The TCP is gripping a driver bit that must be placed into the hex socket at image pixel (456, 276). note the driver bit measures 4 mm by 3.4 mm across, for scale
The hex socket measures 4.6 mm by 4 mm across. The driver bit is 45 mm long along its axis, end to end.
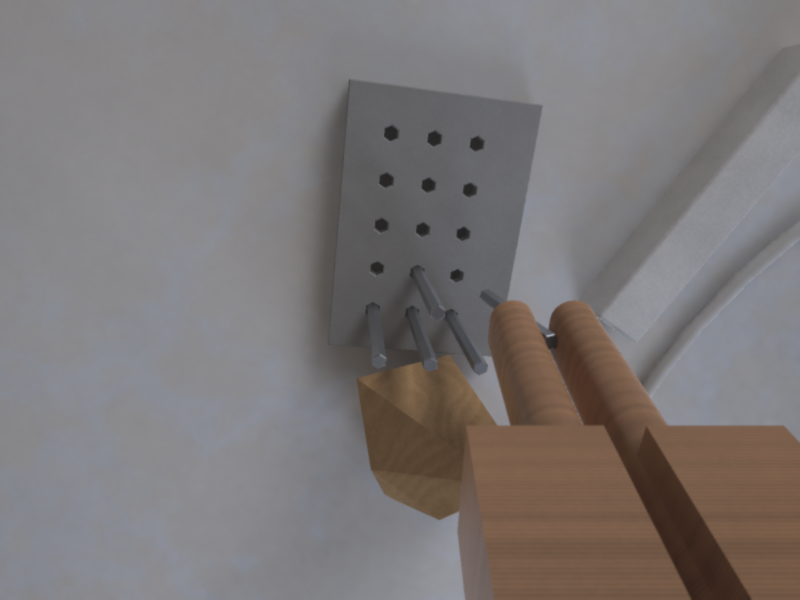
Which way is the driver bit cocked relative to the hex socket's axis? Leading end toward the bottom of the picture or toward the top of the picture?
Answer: Down
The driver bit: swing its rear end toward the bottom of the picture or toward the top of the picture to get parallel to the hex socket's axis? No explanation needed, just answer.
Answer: Down
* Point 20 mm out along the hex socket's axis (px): (470,293)
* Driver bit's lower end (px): (485,295)
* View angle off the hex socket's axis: 19°
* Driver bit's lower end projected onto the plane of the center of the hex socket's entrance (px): (477,285)
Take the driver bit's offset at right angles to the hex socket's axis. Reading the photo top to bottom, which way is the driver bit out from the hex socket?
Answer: Toward the bottom
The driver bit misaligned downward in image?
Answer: Yes
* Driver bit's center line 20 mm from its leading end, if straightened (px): (504,316)
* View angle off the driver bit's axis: 23°
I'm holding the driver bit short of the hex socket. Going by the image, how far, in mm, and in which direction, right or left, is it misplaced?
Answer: 6.8 mm, right
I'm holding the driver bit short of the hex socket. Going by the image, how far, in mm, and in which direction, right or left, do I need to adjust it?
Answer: 6.8 mm, left
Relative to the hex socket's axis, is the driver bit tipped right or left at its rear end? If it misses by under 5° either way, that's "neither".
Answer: neither
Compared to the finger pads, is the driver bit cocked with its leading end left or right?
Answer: Left
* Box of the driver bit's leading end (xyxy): [479, 289, 491, 301]
